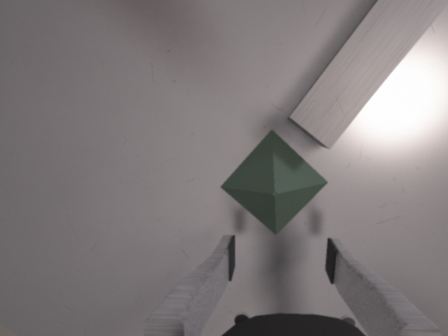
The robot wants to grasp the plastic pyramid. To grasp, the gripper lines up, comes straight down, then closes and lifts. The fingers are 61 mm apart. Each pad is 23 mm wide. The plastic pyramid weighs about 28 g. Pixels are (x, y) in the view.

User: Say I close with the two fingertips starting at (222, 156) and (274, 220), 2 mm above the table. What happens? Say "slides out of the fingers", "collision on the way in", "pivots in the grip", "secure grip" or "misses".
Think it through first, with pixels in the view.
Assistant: Way in: a finger hits the plastic pyramid at (275, 223).
Answer: collision on the way in
